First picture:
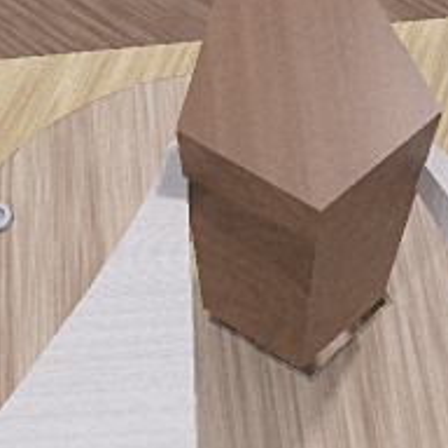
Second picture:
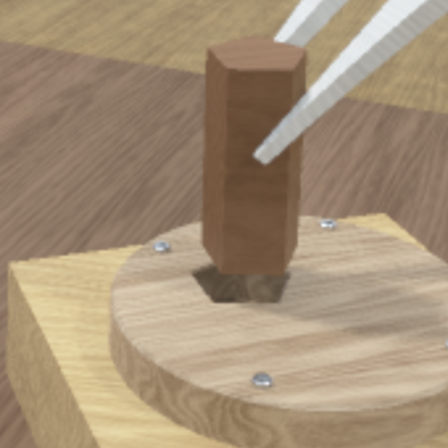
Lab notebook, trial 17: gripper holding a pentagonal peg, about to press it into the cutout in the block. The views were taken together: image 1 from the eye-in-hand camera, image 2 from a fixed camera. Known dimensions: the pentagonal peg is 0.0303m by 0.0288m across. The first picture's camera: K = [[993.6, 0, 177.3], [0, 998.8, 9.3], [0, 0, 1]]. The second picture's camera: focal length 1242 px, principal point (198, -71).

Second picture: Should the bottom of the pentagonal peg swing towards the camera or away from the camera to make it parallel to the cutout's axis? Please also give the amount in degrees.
3° towards
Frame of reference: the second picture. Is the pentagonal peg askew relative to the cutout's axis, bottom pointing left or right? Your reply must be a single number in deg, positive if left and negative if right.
-1
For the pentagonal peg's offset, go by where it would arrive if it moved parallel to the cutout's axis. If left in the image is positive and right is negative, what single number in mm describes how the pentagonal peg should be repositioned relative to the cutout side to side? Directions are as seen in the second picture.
+2.1 mm
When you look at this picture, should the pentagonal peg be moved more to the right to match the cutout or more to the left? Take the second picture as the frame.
left
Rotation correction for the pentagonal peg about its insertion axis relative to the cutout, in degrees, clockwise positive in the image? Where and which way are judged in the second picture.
-2
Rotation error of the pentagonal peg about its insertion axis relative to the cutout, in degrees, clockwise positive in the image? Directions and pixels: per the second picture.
+2
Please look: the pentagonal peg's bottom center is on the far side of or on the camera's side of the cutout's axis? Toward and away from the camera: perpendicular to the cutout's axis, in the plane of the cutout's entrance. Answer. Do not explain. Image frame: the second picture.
camera's side
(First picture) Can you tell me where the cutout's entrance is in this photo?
(296, 281)
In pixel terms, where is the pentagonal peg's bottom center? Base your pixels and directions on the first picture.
(289, 273)
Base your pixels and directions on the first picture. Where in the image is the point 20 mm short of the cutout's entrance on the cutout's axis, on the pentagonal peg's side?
(304, 245)
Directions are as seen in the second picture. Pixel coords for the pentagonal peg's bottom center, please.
(250, 252)
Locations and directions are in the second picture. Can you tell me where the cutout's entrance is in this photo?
(241, 280)
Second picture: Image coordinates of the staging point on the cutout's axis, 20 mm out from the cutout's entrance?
(245, 221)
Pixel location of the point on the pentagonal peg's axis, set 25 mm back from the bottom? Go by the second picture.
(253, 179)
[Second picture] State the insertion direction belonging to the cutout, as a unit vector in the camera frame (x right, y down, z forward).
[-0.05, 0.98, 0.21]
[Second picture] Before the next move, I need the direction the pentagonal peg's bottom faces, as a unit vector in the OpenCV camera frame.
[-0.02, 0.97, 0.26]
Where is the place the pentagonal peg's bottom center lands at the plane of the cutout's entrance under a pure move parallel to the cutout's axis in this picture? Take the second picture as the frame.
(248, 282)
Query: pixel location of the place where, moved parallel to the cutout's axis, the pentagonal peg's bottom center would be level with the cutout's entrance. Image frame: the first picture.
(286, 290)
